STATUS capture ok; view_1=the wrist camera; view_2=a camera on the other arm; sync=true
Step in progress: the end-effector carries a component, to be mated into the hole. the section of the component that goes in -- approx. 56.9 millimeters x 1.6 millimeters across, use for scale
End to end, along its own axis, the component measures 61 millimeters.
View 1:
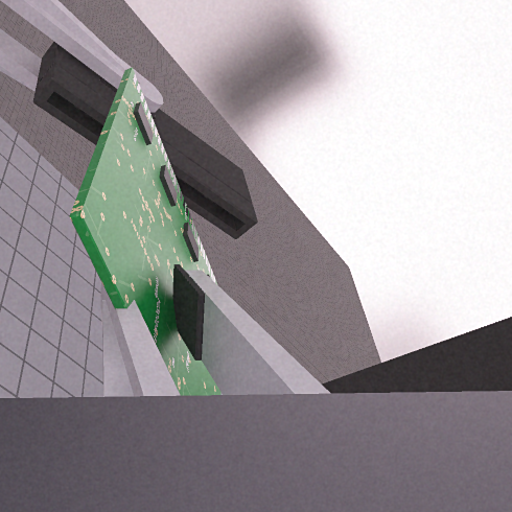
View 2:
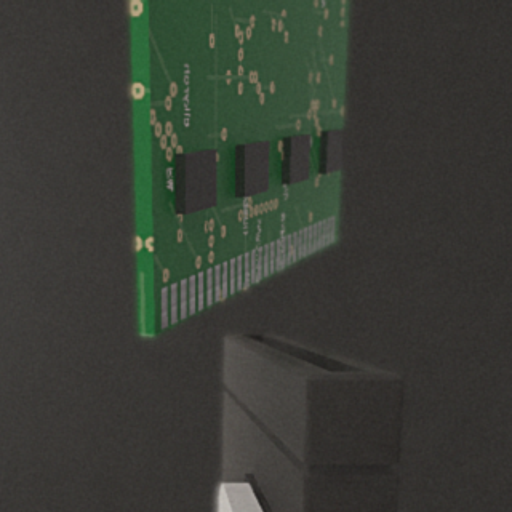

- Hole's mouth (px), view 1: [152, 166]
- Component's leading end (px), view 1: [175, 186]
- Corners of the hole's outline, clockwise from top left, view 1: [54, 91], [245, 223], [236, 231], [46, 101]
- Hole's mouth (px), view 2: [287, 347]
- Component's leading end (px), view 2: [260, 279]
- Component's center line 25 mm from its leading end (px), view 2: [265, 39]
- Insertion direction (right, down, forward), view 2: [0.00, 0.99, 0.15]
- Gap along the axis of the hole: 7 mm
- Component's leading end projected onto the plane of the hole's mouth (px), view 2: [258, 345]
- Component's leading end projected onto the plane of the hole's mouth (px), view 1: [173, 168]

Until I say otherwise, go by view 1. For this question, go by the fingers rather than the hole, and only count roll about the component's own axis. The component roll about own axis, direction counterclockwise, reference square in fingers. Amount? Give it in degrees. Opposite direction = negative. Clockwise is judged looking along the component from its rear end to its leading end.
25

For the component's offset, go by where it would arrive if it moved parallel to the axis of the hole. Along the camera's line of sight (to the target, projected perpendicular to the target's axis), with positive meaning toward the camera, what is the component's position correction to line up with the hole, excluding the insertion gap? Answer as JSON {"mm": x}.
{"mm": 1}

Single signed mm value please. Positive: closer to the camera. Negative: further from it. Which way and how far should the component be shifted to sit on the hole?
1

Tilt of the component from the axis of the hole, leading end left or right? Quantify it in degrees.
Right, 6°

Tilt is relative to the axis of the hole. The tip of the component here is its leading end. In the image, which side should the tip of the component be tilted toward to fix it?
Left

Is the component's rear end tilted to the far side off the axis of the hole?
No

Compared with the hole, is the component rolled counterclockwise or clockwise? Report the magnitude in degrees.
Clockwise, 28°

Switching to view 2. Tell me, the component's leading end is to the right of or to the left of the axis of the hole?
Left

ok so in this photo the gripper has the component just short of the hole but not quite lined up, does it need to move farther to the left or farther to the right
farther to the right

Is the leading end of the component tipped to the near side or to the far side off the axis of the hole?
Far side

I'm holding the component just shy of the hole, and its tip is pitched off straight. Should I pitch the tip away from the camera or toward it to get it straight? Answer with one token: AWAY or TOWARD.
TOWARD
